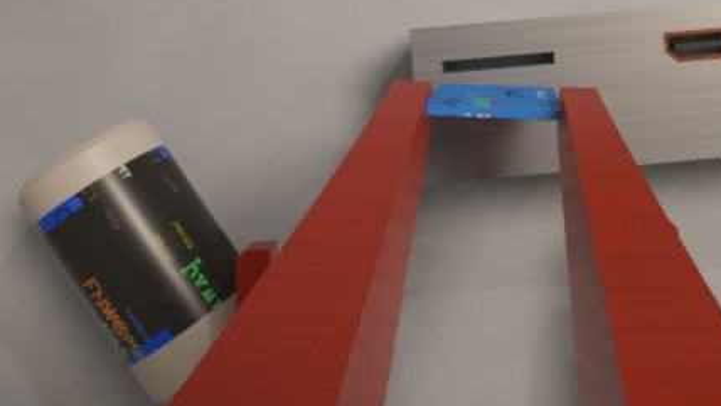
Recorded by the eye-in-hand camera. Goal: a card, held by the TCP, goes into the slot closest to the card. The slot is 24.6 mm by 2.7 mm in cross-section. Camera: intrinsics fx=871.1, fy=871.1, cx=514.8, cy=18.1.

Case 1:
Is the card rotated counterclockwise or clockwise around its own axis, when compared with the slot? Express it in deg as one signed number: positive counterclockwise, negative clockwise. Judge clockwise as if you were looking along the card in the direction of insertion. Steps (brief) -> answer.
Across its leading end, its midline runs from (441,88) to (553,92)
Matched to the slot, that would run from (441,95) to (553,85)
So it's rolled about 7° clockwise
=> -7

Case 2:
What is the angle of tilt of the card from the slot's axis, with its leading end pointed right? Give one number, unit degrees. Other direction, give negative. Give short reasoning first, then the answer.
Leading end at (497,90)
30 mm back along its center line: (494,110)
If it were straight, that would be at (497,101)
The difference has a component of 3.1 px left
At about 5.57 px/mm, that's 3.1 / 5.57 = 0.6 mm
Its rear end leans asin(0.6 / 30) = 1° that way, so its leading end points right
=> 1

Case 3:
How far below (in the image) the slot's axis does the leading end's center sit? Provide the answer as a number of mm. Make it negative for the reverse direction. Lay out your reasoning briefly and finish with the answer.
Leading end at (497,90), slot at (498,62)
Gap along the axis ≈ 3.7 mm
Pushed straight in, it lands at (497,89)
Its miss has a component of 26.6 px toward the bottom of the picture
Scale that way ≈ 4.59 px/mm
Offset = 26.6 / 4.59 = 5.8 mm
=> 5.8

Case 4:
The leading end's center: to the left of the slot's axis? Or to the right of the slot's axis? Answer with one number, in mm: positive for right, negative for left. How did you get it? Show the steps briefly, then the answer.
Leading end at (497,90), slot at (498,62)
Gap along the axis ≈ 3.7 mm
Pushed straight in, it lands at (497,89)
Its miss has a component of 1.1 px left
Scale that way ≈ 4.59 px/mm
Offset = 1.1 / 4.59 = 0.2 mm
=> -0.2

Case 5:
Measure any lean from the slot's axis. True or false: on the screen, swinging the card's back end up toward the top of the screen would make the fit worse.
False

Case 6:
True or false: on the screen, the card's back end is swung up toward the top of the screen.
False
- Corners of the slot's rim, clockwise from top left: (441,61), (553,51), (554,63), (442,73)
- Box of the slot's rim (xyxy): [441, 51, 554, 73]
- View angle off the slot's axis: 2 degrees
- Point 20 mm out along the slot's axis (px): (498,65)
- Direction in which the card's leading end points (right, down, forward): [0.00, -0.04, 1.00]
